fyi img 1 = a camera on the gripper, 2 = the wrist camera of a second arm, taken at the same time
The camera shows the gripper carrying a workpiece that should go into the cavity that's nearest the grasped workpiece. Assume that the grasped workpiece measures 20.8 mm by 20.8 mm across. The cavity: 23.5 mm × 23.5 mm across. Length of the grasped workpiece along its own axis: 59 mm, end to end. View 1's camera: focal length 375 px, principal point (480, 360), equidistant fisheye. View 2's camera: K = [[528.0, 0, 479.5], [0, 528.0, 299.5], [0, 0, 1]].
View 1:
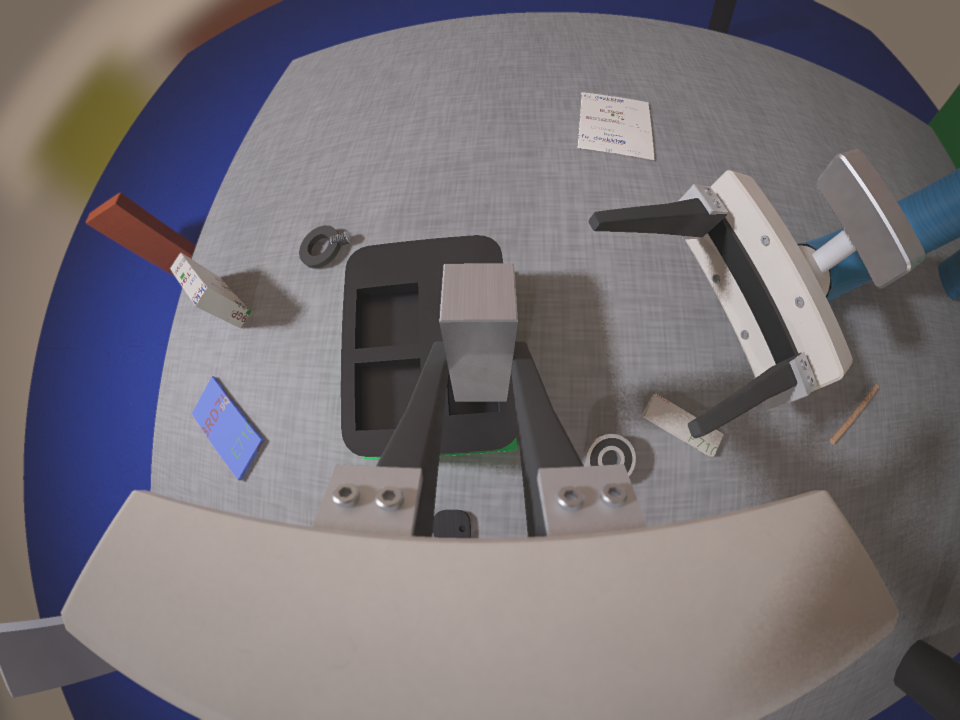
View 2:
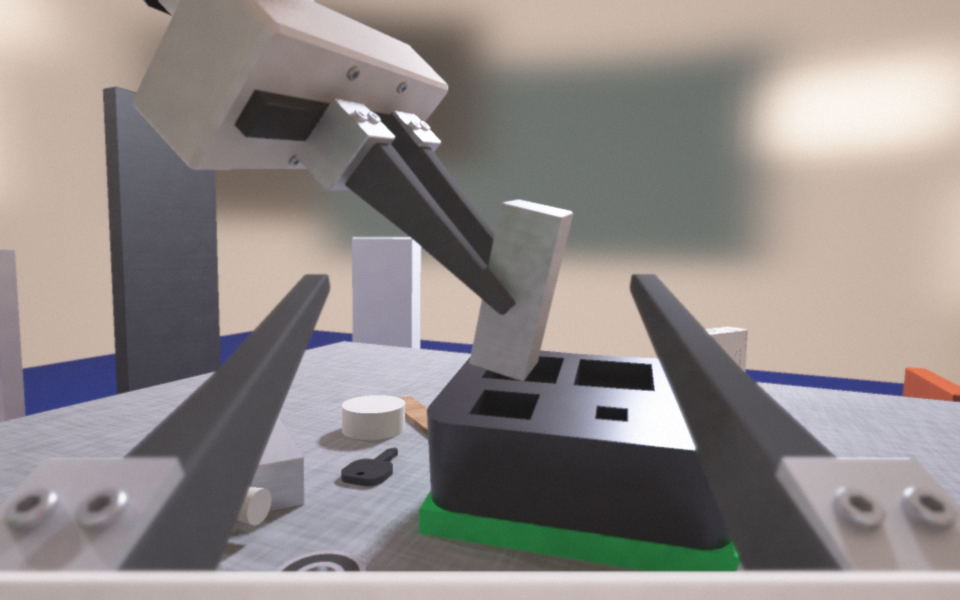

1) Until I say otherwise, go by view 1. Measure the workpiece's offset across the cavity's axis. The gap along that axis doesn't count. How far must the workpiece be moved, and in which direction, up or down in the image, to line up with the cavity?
1 mm down
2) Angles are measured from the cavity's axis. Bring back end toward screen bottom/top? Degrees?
Toward screen bottom, 13°
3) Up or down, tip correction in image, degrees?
Up 13°
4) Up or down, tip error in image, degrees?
Down 13°
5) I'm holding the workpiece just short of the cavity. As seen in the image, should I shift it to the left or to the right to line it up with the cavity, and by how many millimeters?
To the left, 4 mm
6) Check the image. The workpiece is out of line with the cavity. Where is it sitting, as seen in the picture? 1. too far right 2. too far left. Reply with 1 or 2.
1
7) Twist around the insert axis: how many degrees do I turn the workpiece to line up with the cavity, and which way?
5°, counterclockwise
